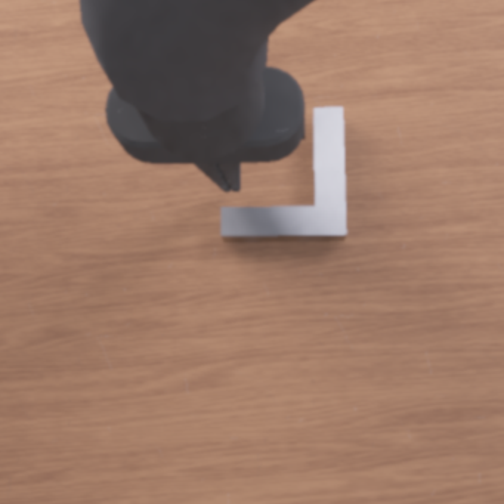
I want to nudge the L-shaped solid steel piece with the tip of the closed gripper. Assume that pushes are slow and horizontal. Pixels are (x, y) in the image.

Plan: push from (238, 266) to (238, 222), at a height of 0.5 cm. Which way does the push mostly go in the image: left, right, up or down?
up

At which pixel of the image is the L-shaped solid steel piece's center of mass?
(304, 194)

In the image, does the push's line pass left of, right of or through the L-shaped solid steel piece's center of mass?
Left of it

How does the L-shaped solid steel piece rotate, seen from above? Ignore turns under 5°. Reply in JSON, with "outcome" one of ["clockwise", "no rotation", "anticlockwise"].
{"outcome": "clockwise"}
